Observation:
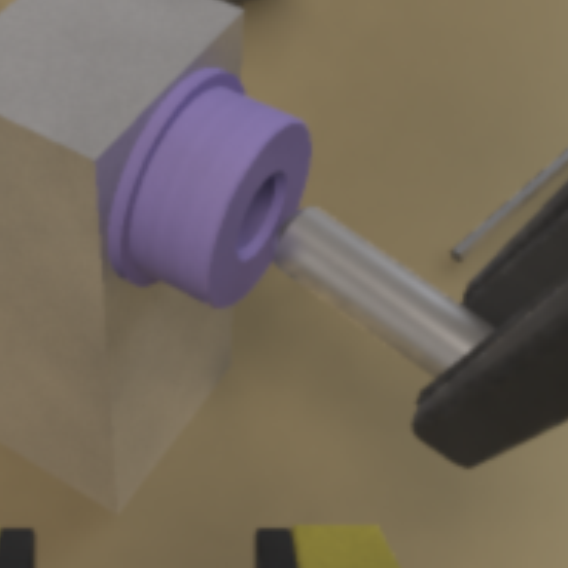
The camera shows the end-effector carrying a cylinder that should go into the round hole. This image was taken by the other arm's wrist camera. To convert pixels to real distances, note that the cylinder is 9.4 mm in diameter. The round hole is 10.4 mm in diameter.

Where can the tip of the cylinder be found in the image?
(288,231)
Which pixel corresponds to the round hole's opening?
(262,215)
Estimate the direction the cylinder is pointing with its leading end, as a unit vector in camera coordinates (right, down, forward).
[-0.73, -0.49, 0.49]
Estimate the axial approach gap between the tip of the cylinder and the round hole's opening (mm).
2.4 mm
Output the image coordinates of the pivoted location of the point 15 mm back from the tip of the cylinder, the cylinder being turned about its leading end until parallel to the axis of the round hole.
(392,280)
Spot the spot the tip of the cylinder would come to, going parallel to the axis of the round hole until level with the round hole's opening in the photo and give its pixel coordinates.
(272,223)
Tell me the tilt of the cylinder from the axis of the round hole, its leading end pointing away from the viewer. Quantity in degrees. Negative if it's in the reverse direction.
3
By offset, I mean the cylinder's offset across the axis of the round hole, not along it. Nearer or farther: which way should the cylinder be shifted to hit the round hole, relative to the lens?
Nearer
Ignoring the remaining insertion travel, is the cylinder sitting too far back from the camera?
Yes.
